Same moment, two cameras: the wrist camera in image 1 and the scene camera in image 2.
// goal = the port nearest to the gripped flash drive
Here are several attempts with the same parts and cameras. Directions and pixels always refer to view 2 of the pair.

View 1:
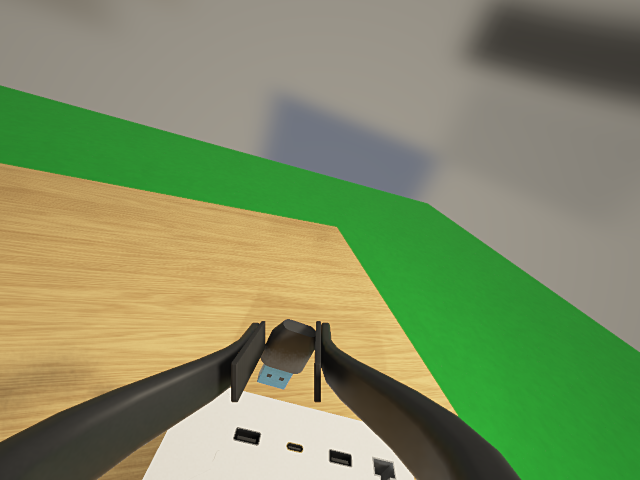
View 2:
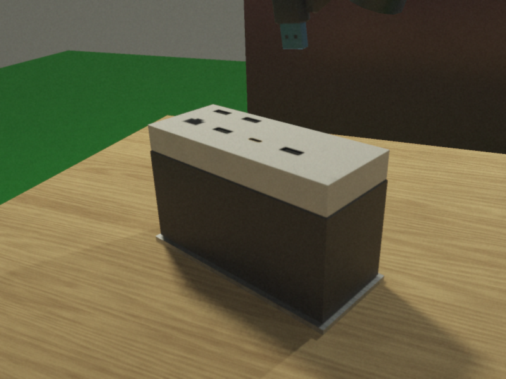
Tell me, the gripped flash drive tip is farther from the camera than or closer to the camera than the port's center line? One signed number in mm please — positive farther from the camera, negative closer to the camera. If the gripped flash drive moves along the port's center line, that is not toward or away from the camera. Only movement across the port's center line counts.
1.6
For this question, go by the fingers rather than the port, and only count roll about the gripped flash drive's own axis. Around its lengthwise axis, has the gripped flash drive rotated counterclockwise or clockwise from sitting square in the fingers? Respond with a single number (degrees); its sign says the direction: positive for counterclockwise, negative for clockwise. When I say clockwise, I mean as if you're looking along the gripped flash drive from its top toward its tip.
1.7
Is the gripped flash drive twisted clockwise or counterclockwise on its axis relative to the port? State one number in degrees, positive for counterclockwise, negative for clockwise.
2.4
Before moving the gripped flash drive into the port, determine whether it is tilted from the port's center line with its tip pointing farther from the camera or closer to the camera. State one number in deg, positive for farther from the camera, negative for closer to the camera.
1.1
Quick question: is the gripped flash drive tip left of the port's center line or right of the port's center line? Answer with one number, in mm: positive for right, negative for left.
1.4

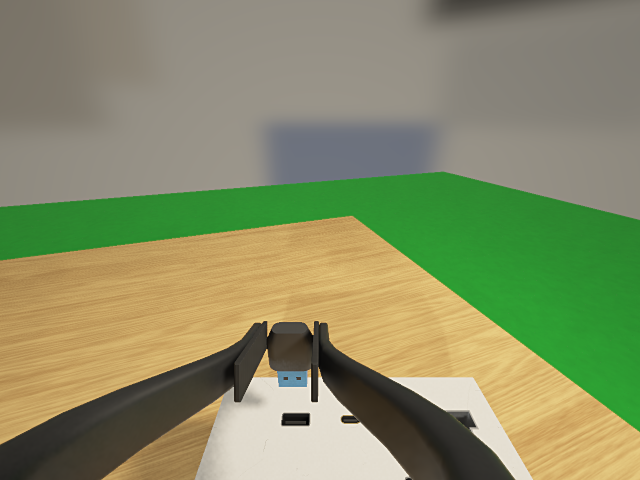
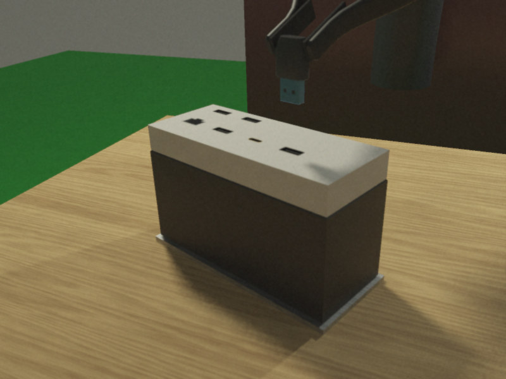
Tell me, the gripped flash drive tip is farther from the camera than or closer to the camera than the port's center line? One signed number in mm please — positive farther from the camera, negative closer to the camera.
0.0
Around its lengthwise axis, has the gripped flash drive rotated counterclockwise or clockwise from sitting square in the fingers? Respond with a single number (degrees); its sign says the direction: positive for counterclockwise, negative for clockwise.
0.0
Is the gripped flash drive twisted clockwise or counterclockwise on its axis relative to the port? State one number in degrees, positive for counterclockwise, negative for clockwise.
0.0
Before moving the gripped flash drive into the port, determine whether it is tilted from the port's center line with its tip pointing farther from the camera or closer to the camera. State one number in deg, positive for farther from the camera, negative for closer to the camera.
0.0
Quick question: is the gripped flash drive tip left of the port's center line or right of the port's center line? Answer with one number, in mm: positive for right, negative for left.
0.0

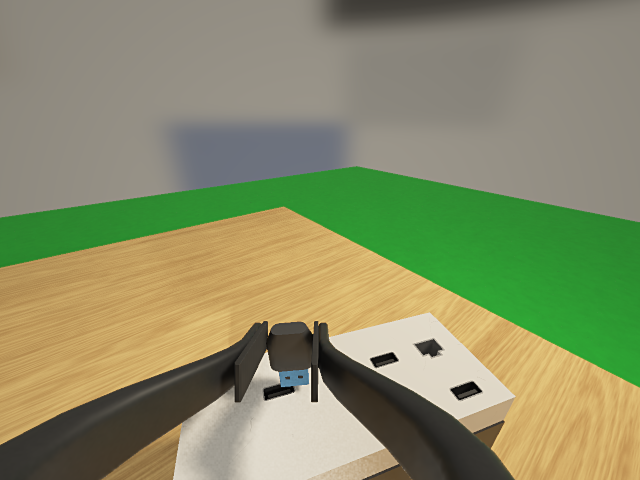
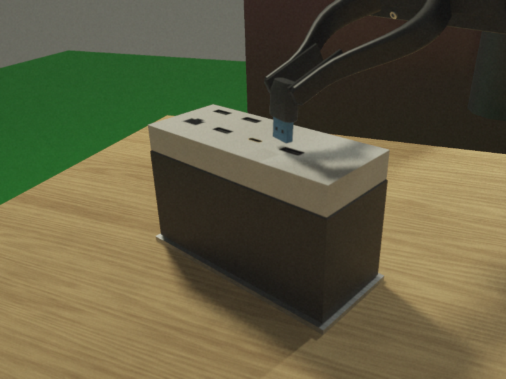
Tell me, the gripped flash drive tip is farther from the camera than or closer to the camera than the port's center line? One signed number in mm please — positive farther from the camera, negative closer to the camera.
5.4
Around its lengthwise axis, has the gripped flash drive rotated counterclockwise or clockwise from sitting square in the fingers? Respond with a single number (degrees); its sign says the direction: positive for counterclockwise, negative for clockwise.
4.2
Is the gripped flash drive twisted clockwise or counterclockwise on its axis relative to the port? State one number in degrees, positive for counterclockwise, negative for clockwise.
-13.4
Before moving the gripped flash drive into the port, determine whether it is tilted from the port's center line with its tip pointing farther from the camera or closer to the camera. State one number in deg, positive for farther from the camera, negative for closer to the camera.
0.7
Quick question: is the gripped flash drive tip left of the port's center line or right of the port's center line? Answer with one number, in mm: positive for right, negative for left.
-4.8

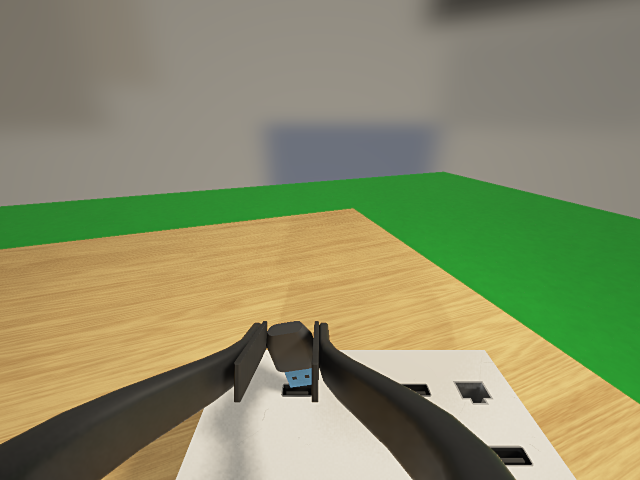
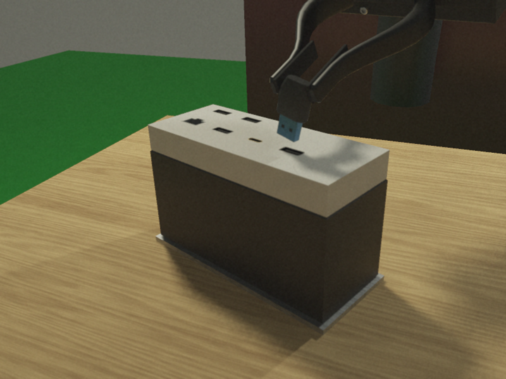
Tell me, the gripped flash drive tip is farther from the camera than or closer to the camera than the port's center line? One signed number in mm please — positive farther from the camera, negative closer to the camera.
2.6
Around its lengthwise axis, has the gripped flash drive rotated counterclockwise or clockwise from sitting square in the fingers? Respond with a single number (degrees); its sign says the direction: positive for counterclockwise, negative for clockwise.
0.1
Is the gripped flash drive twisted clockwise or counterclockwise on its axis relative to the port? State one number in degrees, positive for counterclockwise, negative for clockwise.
0.0
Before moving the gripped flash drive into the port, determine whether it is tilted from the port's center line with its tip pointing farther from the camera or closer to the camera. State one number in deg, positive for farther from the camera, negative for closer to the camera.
6.8
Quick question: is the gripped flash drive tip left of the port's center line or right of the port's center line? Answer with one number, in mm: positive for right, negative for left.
-2.1
